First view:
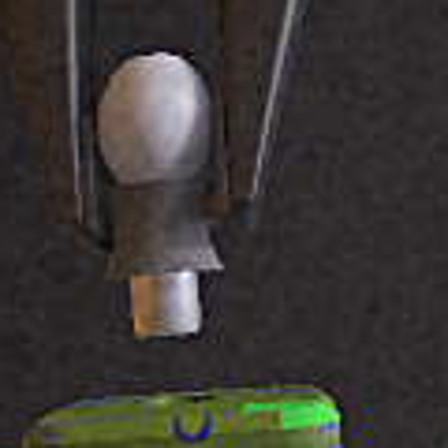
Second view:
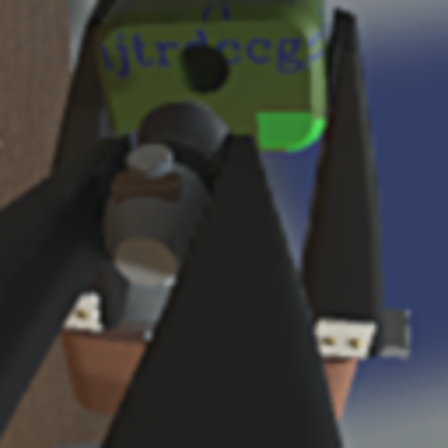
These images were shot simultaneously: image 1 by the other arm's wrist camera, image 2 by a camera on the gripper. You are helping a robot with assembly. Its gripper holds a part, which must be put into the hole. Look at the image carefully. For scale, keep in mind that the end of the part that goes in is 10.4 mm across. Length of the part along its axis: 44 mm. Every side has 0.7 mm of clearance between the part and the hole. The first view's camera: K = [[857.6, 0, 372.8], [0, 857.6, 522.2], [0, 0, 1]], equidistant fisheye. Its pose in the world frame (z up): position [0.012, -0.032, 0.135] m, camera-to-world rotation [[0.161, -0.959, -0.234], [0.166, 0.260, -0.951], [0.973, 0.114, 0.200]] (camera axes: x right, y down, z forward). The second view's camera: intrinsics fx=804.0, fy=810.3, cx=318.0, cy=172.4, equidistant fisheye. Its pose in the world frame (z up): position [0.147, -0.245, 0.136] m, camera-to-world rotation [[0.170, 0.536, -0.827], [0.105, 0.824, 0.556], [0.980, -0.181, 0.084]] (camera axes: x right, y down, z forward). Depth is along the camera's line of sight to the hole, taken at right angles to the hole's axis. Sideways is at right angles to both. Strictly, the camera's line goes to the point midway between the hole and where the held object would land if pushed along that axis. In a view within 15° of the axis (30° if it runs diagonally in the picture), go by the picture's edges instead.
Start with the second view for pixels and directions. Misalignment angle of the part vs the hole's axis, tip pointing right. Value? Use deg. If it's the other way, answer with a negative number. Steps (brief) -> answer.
Tip at (192, 120)
30 mm back along its center line: (162, 210)
If it were straight, that would be at (165, 211)
The difference has a component of 3.0 px left
At about 5.87 px/mm, that's 3.0 / 5.87 = 0.5 mm
Its rear end leans asin(0.5 / 30) = 1° that way, so its tip points right
Final answer: 1

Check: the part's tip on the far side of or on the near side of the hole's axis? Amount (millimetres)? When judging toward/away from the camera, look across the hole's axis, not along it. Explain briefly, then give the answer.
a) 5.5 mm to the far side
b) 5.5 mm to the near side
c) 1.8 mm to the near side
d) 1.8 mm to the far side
The second view: tip at (192, 120), hole at (202, 69)
The first view: tip at (168, 334), hole at (182, 399)
Let g be the gap along the axis, d the offset away from the second view's camera, and s the offset to the right in the second view
s ≈ 1.4 mm
In the second view it looks 10.2 mm out along the axis: 0.48 g + 0.88 d - 0.01 s = 10.2
In the first view it looks 10.5 mm out along the axis: 0.99 g - 0.1 d - 0.06 s = 10.5
Solving: g = 11.2 mm, d = 5.5 mm
Final answer: a

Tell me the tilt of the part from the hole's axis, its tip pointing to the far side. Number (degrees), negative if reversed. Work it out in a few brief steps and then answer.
If it were straight, the part would be seen about 32° from end-on
It's seen about 32° from end-on
Its rear end leans 32 - 32 = 0°
Final answer: 0
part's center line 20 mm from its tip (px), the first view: (159, 207)
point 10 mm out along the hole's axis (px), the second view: (194, 92)
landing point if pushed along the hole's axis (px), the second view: (201, 93)
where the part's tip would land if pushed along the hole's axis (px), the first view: (172, 404)

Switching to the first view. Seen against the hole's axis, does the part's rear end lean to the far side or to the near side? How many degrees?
1° to the far side
